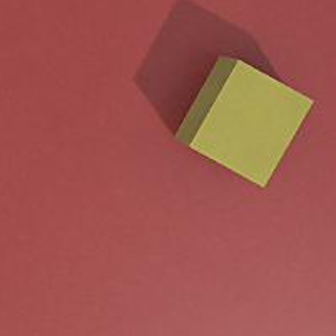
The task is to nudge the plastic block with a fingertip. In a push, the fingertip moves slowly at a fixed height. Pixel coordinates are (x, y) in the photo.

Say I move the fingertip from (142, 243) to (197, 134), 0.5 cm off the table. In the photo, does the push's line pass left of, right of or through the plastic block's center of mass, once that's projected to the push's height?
Left of it

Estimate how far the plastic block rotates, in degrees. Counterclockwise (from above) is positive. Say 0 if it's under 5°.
-20
